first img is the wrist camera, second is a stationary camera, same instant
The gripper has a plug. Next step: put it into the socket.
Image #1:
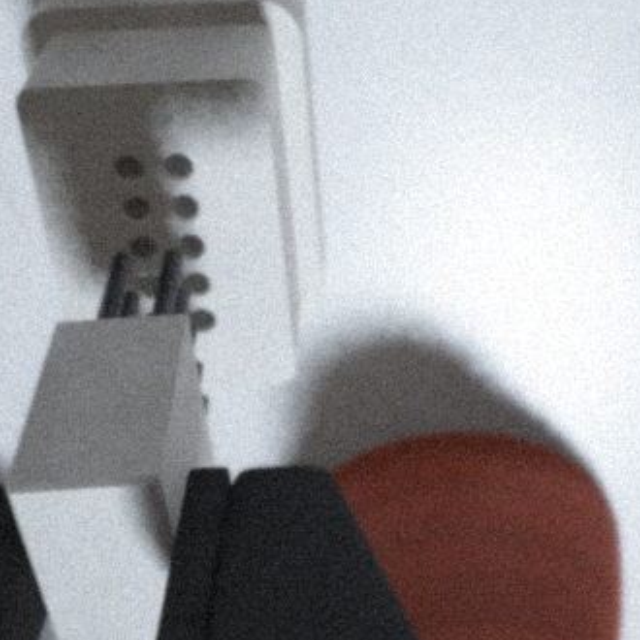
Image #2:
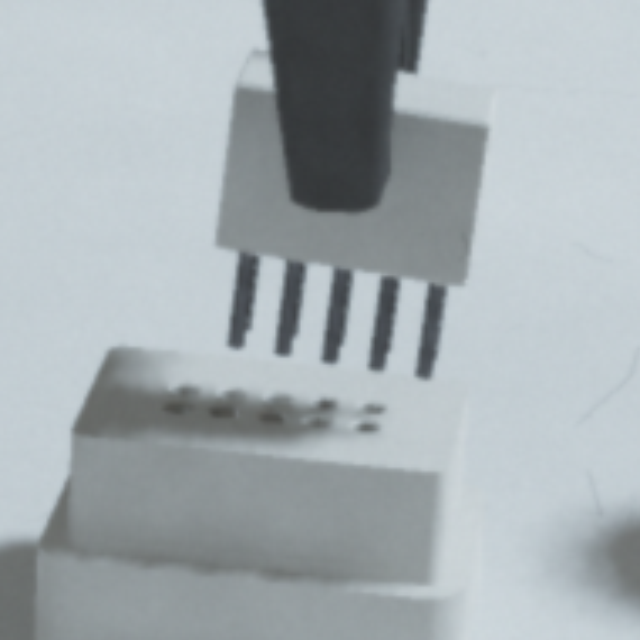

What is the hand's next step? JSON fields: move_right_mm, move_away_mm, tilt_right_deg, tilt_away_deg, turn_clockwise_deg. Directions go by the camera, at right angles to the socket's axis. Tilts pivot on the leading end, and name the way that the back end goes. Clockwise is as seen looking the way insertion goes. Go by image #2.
{"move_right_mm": -4.0, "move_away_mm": 0.5, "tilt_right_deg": -4, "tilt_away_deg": 0, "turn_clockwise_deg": 0}
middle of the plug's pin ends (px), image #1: (163, 333)
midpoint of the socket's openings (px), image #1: (166, 248)
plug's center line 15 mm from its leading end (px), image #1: (129, 503)
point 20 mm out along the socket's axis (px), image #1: (115, 445)
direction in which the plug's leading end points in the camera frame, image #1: [-0.08, -0.53, 0.84]
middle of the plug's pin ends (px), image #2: (332, 352)
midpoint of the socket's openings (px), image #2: (274, 407)
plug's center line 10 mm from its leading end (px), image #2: (349, 227)
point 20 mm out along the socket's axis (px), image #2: (290, 155)
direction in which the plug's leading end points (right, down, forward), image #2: [-0.15, 0.93, 0.32]
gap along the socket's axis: 0.49 cm
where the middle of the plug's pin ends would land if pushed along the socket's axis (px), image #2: (328, 413)
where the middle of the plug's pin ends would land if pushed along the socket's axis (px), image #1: (173, 291)
